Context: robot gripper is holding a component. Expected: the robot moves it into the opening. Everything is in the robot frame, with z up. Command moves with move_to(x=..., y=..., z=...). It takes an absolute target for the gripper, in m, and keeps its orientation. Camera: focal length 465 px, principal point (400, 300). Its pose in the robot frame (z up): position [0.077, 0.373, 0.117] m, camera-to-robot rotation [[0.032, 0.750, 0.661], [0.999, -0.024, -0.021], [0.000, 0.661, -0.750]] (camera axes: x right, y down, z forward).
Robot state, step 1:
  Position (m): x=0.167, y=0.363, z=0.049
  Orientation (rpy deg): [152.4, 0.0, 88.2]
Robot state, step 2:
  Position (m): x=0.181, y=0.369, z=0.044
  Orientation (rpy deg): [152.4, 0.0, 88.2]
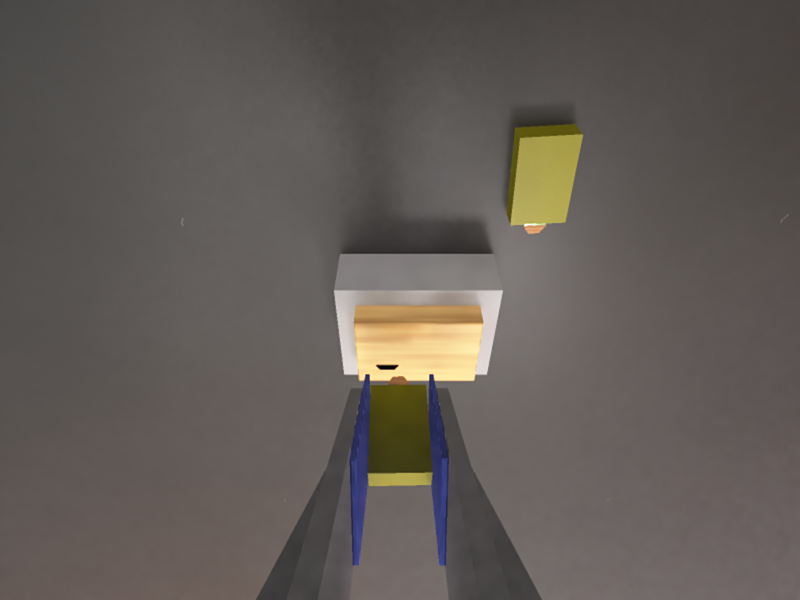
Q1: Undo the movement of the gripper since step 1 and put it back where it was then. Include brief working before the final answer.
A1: Now at x=0.181, y=0.369, z=0.044
Move by x=-0.014, y=-0.006, z=0.005
x: 0.181 - 0.014 = 0.167
y: 0.369 - 0.006 = 0.363
z: 0.044 + 0.005 = 0.049
=> move_to(x=0.167, y=0.363, z=0.049)
